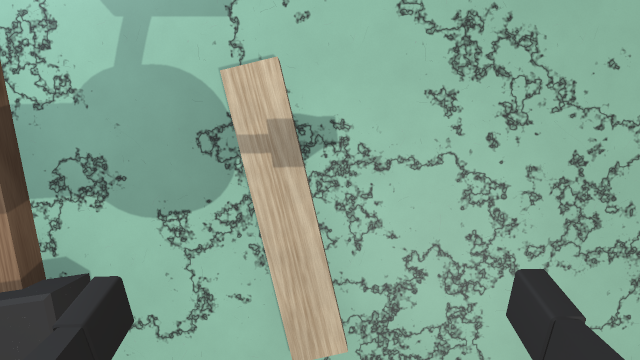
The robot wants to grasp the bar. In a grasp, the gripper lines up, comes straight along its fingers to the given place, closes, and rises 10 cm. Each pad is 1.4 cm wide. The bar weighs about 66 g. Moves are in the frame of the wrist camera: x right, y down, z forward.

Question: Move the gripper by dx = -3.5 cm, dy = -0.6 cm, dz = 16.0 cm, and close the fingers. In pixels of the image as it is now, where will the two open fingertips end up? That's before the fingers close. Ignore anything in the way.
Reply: [192, 219] and [346, 216]

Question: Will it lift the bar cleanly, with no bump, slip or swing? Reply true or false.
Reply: true
